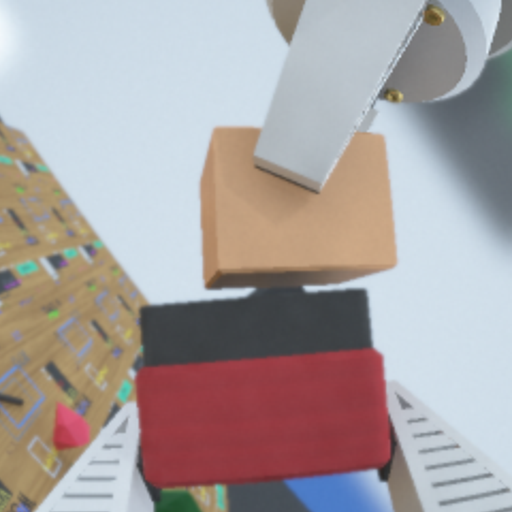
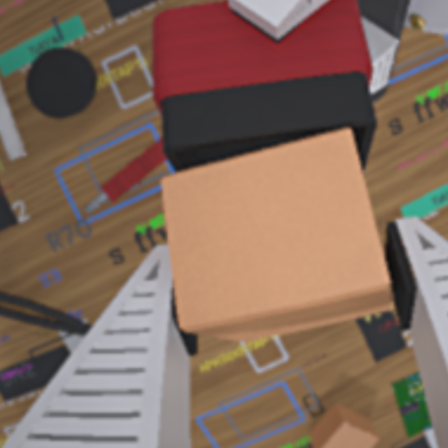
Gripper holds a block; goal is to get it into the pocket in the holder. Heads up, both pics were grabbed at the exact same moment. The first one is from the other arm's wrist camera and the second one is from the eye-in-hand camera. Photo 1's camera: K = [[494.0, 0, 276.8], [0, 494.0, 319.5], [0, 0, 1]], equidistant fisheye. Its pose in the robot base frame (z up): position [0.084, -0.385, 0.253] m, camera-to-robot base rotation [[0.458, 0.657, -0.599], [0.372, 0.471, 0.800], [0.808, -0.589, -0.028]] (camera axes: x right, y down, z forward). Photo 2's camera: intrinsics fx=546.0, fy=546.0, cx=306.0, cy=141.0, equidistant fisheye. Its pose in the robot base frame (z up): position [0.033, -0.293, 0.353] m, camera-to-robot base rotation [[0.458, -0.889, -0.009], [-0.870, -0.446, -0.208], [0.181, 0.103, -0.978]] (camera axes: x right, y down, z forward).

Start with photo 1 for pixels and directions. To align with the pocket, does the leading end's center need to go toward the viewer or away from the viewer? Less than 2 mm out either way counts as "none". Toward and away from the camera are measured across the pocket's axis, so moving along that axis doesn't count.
none

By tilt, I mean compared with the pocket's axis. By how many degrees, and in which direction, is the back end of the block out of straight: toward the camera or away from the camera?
3°, toward the camera

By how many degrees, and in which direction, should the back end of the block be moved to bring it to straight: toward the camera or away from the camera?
3°, away from the camera

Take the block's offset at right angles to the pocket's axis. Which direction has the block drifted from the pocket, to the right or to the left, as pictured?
It has drifted to the right.

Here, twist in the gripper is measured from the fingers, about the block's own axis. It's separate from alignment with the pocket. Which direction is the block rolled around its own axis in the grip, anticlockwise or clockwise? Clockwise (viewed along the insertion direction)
Anticlockwise

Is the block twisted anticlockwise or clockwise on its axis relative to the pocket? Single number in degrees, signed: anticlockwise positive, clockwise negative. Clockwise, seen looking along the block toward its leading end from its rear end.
10

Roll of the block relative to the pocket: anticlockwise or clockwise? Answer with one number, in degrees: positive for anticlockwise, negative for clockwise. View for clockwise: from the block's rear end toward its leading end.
10
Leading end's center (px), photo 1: (290, 280)
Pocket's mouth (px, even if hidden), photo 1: (253, 306)
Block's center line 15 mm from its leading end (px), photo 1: (285, 204)
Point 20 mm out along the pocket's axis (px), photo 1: (246, 206)
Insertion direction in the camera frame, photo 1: [0.09, 0.99, -0.06]
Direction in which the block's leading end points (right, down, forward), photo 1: [0.06, 1.00, -0.02]
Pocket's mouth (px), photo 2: (275, 173)
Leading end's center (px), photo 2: (275, 183)
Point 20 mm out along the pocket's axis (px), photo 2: (289, 274)
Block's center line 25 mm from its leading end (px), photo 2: (302, 320)
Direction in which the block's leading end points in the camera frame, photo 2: [-0.20, -0.88, 0.42]
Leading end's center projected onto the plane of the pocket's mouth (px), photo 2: (271, 159)
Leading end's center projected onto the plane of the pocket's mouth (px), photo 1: (292, 303)
